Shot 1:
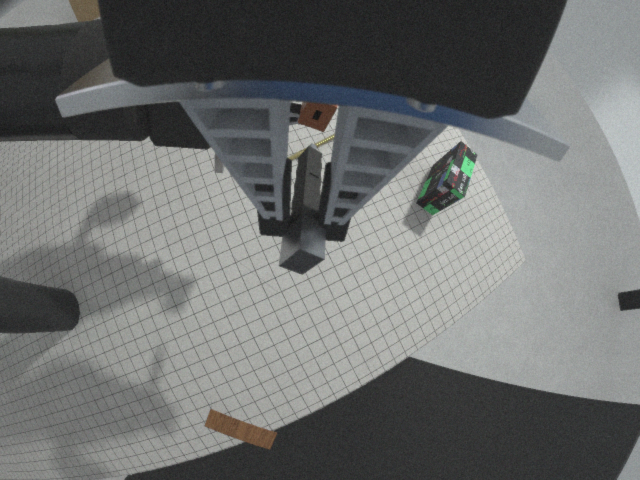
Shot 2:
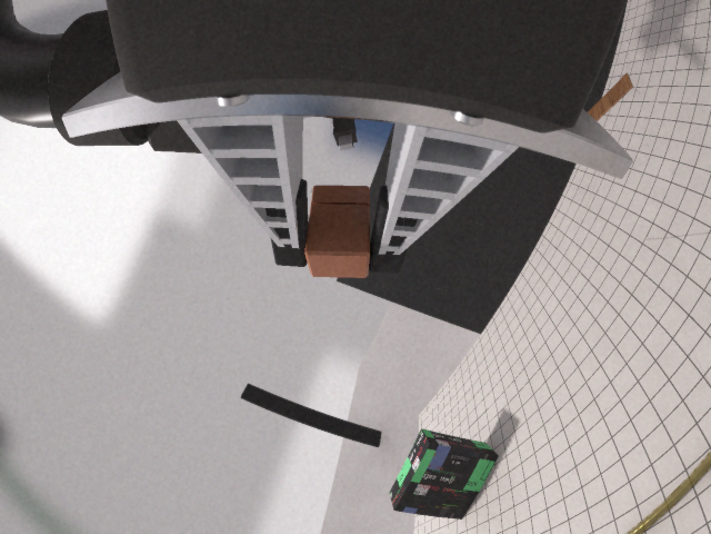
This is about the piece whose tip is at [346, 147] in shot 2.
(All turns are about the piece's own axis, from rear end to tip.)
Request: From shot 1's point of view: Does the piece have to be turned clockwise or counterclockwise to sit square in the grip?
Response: Counterclockwise

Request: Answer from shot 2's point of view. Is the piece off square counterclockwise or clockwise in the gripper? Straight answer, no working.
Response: Counterclockwise

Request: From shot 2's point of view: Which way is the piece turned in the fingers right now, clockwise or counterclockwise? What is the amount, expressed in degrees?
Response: 30.3° counterclockwise
